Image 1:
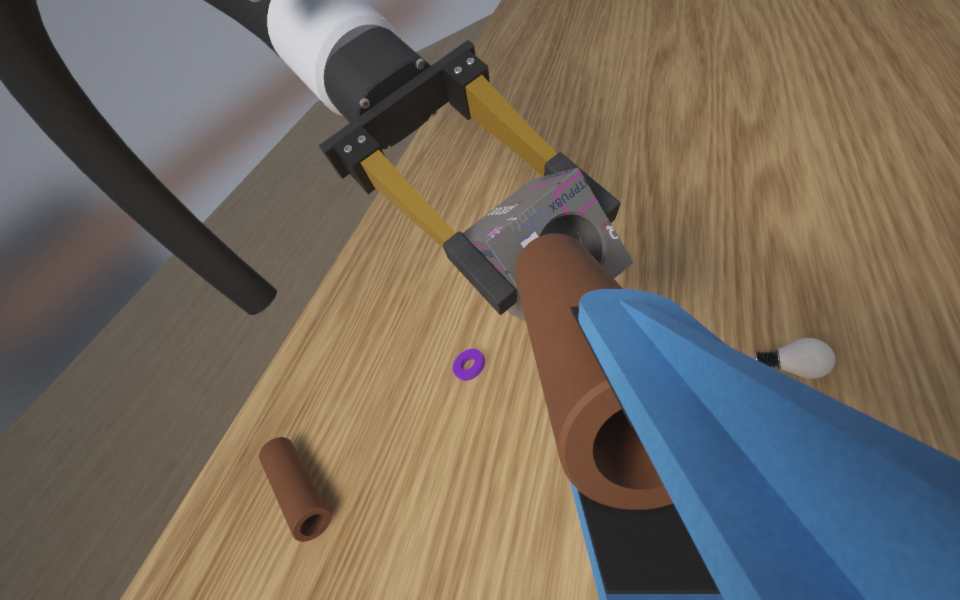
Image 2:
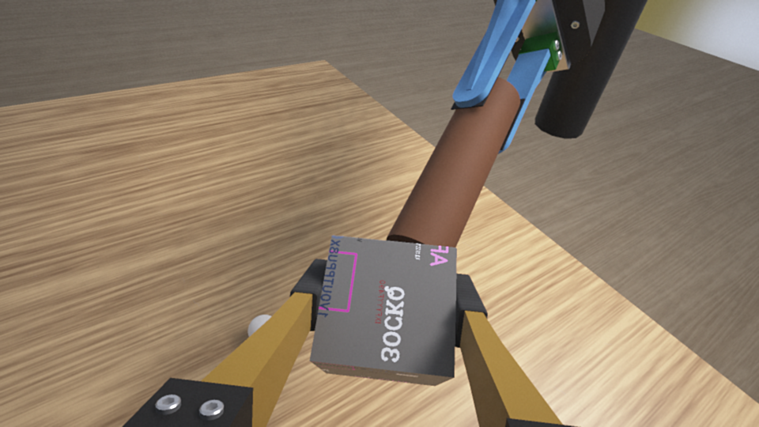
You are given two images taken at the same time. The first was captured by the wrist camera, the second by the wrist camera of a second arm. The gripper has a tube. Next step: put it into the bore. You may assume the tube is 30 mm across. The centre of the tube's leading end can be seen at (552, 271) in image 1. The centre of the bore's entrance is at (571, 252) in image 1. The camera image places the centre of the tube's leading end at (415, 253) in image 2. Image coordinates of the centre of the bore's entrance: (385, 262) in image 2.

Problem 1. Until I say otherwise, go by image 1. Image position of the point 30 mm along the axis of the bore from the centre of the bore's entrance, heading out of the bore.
(615, 256)

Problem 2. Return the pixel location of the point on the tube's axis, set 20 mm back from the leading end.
(561, 287)

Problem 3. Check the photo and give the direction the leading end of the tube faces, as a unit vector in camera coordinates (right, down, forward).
[0.00, -0.35, 0.94]

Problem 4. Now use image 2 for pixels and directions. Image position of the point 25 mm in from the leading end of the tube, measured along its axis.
(437, 209)

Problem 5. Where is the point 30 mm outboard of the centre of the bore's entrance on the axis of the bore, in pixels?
(391, 204)

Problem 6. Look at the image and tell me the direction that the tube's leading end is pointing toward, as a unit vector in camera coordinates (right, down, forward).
[-0.45, 0.80, -0.39]

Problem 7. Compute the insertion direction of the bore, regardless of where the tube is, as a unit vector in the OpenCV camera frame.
[-0.11, 0.89, -0.45]

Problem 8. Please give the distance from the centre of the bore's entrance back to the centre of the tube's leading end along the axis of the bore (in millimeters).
5.5 mm

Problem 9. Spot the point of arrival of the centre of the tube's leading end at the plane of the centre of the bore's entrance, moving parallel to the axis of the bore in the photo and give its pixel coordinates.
(415, 265)

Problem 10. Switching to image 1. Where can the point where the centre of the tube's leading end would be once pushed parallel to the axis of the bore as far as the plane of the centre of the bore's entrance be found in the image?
(546, 269)

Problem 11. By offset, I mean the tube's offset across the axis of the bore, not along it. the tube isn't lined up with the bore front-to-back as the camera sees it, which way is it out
forward, toward the camera

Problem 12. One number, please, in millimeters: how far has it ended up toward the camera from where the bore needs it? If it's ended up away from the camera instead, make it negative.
+10.1 mm

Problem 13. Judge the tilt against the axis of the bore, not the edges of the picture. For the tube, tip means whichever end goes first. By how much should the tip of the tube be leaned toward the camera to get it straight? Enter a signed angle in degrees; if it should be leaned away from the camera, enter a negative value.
15.7°

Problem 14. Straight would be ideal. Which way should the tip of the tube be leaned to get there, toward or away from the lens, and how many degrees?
Toward the lens, 15.7°

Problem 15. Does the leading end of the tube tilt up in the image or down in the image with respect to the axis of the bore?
up

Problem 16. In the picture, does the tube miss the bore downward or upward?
It misses downward in the picture.

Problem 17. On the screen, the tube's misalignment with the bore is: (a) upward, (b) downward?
(b) downward
